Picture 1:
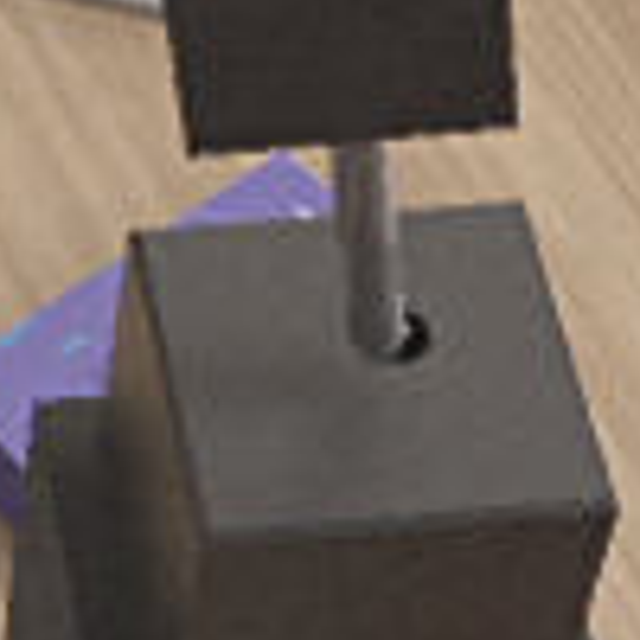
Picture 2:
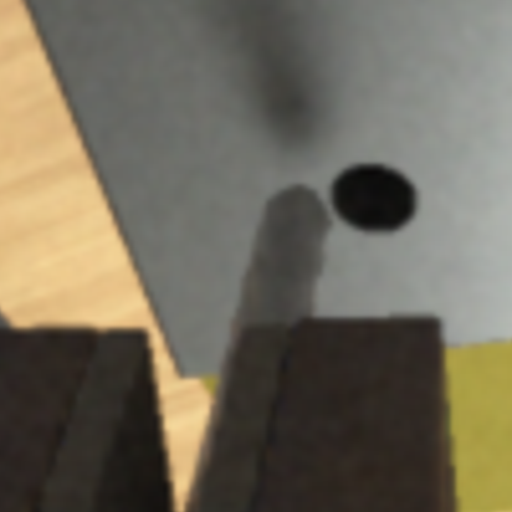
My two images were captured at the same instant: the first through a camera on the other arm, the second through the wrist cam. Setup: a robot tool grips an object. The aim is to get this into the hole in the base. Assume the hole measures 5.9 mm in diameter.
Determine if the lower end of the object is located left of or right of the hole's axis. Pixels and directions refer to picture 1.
Left
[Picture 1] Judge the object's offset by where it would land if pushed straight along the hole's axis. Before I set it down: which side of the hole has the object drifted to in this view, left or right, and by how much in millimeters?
Left, 1 millimeter
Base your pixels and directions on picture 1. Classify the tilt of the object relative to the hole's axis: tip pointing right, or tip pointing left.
Right
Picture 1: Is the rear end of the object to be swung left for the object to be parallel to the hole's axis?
No
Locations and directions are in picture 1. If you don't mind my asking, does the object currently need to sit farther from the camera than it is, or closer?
farther
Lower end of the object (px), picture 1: [378, 352]
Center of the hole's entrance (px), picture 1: [395, 334]
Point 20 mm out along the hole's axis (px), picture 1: [431, 177]
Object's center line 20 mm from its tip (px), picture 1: [361, 185]
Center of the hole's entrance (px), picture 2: [374, 198]
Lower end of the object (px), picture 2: [300, 202]
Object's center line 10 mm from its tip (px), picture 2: [283, 274]
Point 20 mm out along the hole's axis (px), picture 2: [338, 401]
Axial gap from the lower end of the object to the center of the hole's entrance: 3 mm
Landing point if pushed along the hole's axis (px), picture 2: [306, 174]
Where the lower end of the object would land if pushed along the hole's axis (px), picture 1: [373, 375]
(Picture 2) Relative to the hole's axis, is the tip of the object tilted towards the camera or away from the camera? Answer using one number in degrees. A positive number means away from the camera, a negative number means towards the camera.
12
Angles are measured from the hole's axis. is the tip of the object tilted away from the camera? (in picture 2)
yes
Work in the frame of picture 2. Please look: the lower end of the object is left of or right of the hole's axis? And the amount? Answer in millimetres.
Left, 5 mm
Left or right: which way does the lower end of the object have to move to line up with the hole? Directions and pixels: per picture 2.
Right
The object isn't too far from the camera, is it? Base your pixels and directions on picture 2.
No, it isn't.
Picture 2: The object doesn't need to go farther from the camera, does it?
Yes, it does.
